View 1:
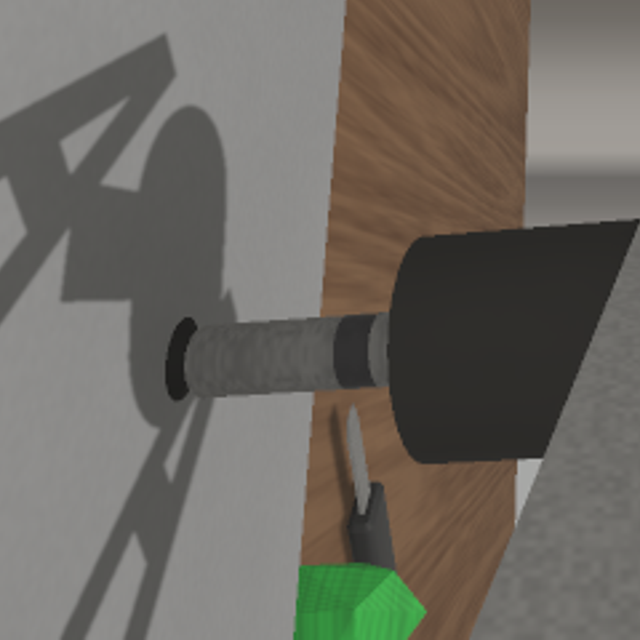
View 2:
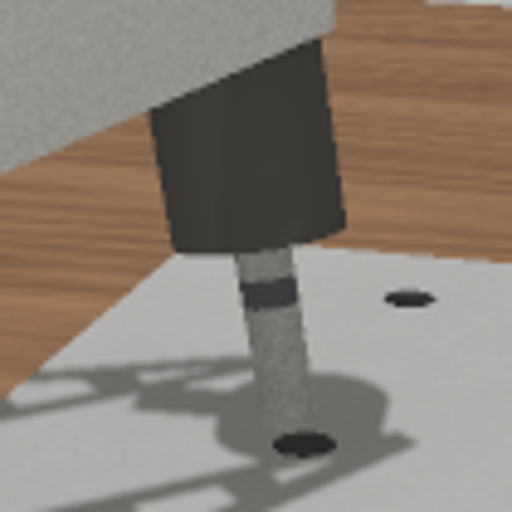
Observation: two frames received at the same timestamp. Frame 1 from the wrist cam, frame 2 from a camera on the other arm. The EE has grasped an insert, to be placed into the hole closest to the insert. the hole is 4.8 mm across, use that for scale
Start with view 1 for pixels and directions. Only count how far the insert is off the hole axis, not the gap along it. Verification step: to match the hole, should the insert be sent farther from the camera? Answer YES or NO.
YES
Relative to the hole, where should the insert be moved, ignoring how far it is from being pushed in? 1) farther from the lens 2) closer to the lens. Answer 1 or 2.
1
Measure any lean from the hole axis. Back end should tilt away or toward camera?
away
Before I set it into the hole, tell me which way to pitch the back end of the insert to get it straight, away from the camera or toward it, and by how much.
Away from the camera by 9°
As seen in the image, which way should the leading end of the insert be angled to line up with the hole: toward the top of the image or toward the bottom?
top
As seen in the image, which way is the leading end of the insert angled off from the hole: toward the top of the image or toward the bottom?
bottom
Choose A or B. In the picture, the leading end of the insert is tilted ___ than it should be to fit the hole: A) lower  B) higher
A
